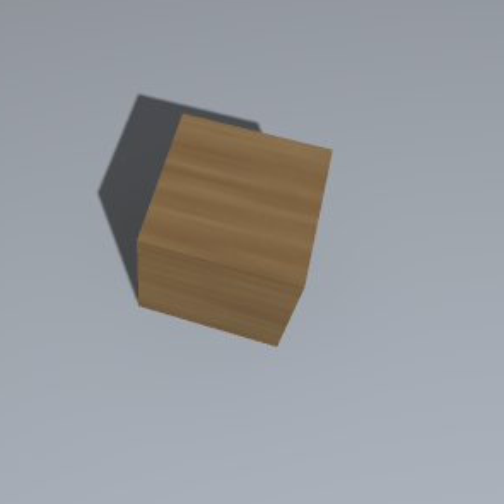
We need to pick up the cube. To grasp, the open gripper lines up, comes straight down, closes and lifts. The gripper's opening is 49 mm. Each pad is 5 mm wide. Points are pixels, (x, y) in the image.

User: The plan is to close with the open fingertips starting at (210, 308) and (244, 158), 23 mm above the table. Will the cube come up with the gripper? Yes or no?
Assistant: Yes
